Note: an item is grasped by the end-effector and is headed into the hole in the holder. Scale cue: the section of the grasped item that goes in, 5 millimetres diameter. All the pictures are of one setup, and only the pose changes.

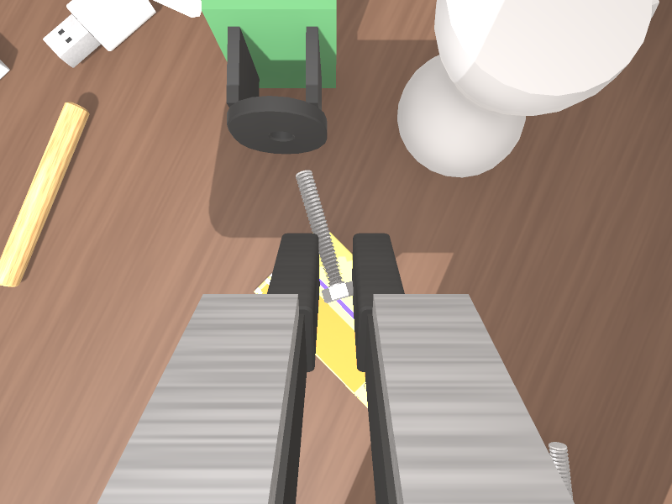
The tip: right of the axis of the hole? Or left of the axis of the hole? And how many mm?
Right, 6.2 mm
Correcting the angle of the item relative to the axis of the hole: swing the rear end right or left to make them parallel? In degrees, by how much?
Left, 16 degrees

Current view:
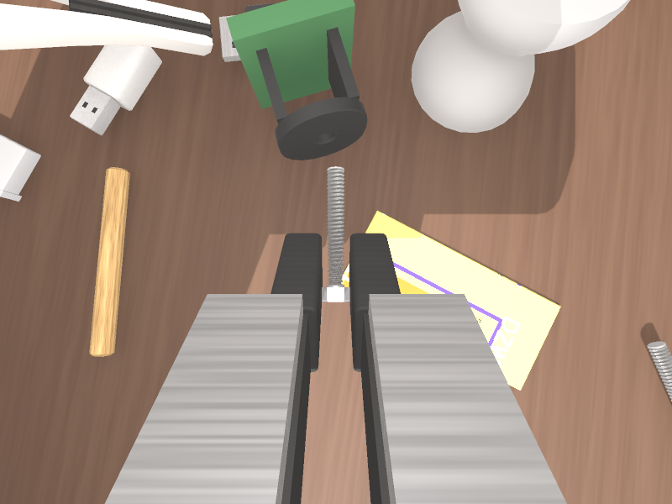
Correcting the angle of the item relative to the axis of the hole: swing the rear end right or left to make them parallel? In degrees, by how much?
Right, 17 degrees

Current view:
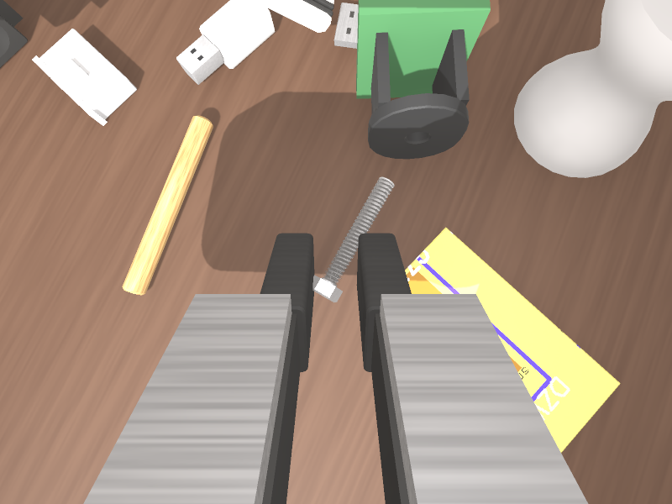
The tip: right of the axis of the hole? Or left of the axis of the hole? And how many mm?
Left, 9.0 mm
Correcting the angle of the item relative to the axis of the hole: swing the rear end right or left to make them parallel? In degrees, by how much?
Right, 30 degrees
